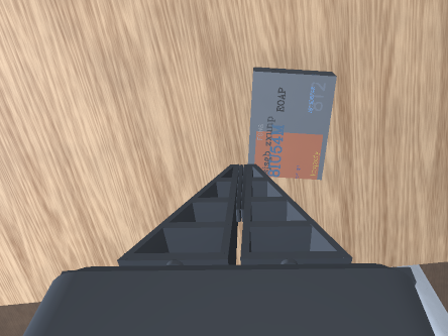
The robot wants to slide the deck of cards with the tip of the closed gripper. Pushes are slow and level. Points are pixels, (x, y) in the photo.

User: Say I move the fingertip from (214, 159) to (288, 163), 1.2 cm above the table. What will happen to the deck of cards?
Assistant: It slides, and turns counterclockwise by about 35° (seen from above).
